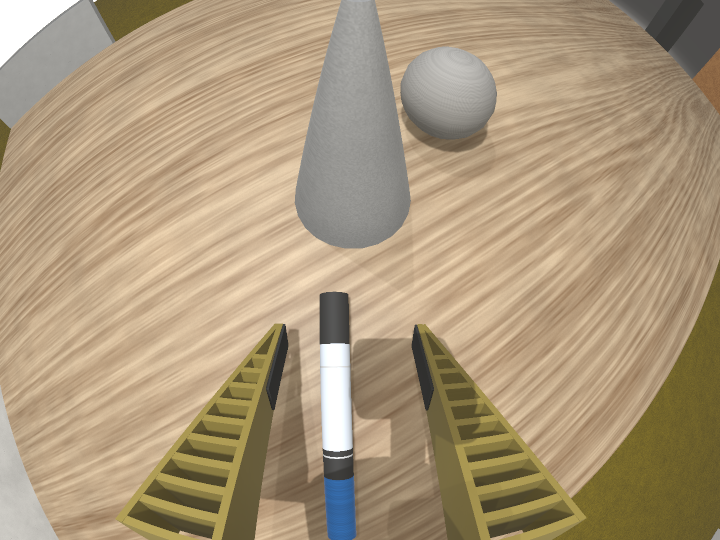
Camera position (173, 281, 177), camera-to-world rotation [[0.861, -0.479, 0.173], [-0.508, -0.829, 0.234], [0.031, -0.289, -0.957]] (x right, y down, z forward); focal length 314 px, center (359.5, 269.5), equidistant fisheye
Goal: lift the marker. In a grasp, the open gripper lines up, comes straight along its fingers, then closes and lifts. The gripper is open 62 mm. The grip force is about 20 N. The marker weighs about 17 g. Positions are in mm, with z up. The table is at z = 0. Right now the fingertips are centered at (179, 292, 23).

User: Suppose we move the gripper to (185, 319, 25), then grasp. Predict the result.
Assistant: The fingers miss it, and close on air.
